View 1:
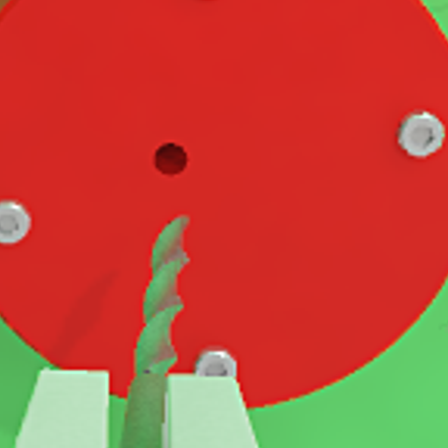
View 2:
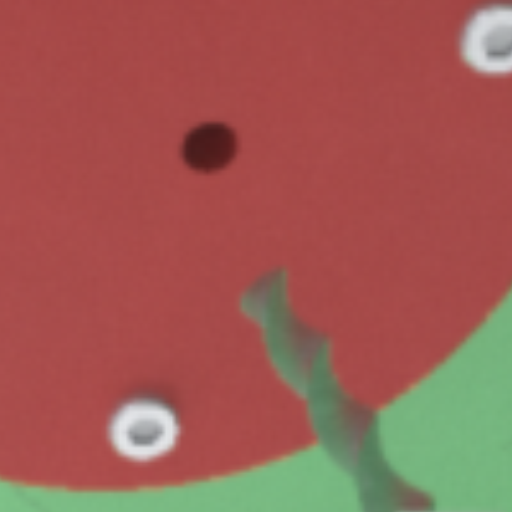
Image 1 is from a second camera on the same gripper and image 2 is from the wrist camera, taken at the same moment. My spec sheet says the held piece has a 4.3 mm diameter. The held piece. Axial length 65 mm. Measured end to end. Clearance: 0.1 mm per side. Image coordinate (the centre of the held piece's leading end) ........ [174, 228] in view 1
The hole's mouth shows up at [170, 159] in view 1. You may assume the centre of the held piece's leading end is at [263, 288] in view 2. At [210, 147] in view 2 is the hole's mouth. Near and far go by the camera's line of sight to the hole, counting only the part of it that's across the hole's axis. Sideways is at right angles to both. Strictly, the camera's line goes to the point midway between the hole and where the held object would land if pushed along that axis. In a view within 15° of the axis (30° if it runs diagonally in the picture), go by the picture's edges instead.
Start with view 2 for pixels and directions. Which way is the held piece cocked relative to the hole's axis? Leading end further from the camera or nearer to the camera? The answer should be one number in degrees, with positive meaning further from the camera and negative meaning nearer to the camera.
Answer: 0

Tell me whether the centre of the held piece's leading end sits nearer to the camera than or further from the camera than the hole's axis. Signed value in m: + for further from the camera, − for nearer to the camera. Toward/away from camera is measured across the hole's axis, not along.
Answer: 0.0001

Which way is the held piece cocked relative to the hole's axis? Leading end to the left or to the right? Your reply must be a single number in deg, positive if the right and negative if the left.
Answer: -5
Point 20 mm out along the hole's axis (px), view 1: [174, 218]
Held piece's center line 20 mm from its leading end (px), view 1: [163, 310]
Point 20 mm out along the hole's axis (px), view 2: [256, 268]
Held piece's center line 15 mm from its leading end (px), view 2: [324, 388]
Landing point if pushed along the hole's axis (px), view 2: [210, 148]
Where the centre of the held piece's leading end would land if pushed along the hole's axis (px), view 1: [170, 159]

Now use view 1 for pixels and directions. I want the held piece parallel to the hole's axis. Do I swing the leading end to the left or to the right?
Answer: Left

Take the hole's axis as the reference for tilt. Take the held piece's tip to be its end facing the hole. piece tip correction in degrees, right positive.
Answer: -5
